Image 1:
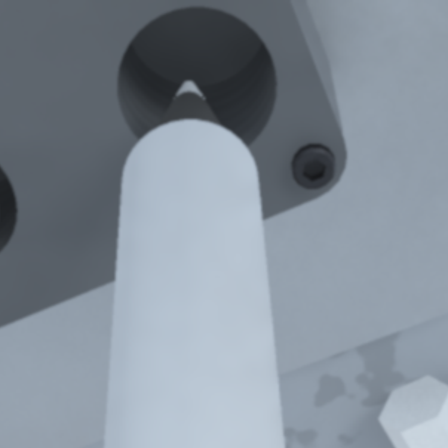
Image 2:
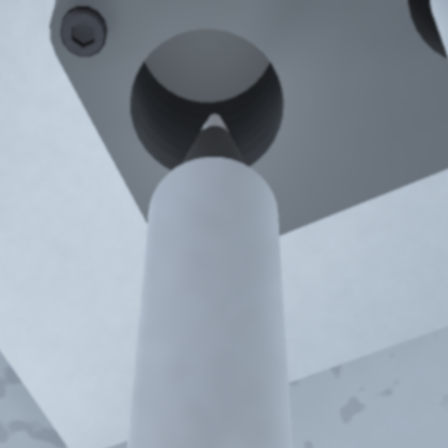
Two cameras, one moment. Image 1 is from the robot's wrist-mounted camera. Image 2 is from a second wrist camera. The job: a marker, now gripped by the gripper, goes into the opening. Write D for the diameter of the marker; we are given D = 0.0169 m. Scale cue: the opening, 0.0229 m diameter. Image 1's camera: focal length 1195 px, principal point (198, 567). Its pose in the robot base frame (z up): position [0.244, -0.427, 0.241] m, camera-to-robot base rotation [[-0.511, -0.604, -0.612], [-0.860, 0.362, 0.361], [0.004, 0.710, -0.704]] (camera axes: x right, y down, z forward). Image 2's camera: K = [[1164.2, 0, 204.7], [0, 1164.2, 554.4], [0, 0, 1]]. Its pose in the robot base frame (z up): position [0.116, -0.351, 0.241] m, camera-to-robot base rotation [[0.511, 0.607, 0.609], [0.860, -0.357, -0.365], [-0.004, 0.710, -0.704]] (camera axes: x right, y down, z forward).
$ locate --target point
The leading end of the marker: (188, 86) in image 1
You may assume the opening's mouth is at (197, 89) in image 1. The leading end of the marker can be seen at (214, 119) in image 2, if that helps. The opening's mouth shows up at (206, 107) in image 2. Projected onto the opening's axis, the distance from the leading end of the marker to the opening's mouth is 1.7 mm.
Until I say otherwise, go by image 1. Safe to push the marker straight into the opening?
Yes. It's lined up and straight, so guide it straight in.
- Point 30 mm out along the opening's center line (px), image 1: (197, 191)
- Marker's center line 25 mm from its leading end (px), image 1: (190, 171)
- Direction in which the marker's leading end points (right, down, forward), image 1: [-0.01, -0.71, 0.70]
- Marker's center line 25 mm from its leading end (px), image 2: (213, 203)
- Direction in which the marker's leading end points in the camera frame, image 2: [0.01, -0.71, 0.70]
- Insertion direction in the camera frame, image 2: [0.00, -0.71, 0.70]
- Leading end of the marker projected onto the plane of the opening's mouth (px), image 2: (214, 114)
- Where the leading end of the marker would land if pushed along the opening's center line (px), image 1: (188, 81)
